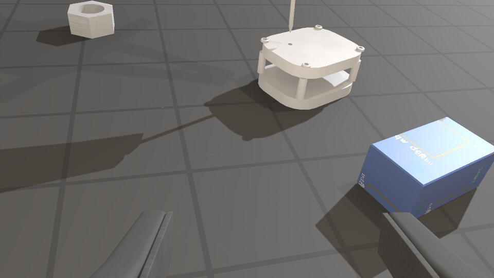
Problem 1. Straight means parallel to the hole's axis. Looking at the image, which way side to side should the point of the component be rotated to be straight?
Left
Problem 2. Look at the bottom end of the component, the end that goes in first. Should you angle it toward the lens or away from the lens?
away
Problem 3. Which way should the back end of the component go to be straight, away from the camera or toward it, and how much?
Toward the camera, 10 degrees.
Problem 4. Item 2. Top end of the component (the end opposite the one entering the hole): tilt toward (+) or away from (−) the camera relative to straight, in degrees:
-10°
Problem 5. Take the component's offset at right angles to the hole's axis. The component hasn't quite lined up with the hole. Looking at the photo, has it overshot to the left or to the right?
It has overshot to the left.
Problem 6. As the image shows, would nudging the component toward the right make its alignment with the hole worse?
No
